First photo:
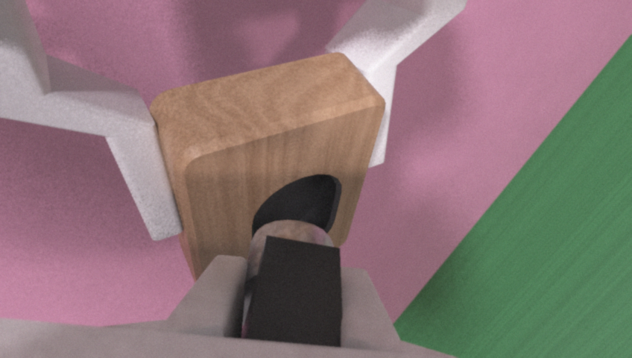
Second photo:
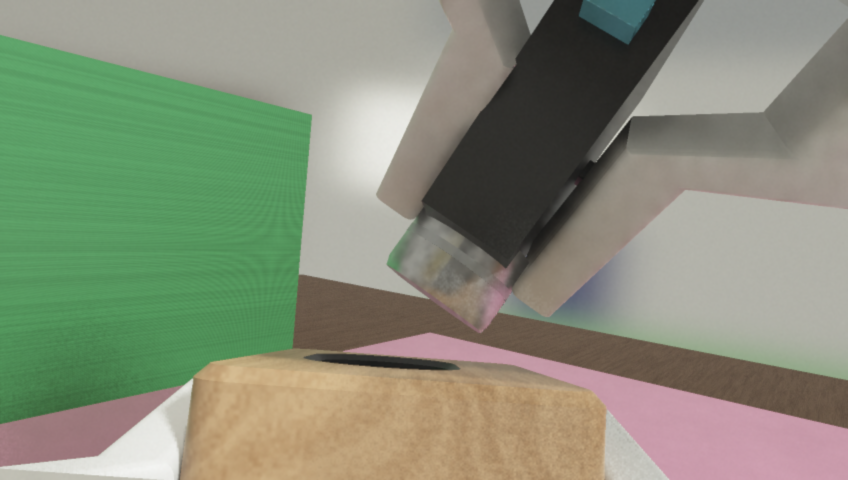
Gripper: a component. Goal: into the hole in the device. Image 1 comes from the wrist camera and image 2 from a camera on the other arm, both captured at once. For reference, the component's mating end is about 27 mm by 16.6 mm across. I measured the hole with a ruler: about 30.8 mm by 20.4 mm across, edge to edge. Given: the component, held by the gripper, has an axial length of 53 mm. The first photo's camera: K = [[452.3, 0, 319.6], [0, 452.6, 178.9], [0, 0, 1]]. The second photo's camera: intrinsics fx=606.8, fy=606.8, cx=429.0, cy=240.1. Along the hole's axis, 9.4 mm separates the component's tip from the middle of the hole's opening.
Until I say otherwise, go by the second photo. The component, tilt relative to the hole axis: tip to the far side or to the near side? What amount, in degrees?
Far side, 3 degrees

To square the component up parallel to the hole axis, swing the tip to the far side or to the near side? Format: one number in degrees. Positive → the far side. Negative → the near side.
-3

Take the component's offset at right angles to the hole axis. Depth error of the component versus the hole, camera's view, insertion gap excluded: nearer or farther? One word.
nearer

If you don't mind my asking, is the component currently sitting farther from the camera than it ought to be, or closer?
closer

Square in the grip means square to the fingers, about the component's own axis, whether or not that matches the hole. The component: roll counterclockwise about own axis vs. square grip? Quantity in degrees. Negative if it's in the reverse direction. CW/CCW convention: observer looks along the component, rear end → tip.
-8

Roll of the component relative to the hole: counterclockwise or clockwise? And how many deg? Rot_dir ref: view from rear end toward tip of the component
Clockwise, 8 degrees

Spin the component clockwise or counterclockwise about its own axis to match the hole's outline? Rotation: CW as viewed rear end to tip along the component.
Counterclockwise

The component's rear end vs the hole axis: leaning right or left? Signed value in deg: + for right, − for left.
31

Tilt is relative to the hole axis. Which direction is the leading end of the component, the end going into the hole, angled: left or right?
left
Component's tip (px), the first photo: [288, 257]
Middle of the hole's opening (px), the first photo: [296, 222]
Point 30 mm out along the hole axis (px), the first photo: [363, 338]
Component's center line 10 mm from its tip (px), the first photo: [283, 301]
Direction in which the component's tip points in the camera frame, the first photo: [0.05, -0.74, 0.68]
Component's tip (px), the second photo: [435, 300]
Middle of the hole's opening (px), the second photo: [383, 360]
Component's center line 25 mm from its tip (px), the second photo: [531, 164]
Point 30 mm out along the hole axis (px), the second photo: [400, 167]
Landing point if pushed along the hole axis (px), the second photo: [430, 365]
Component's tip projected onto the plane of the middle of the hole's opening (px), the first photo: [270, 222]
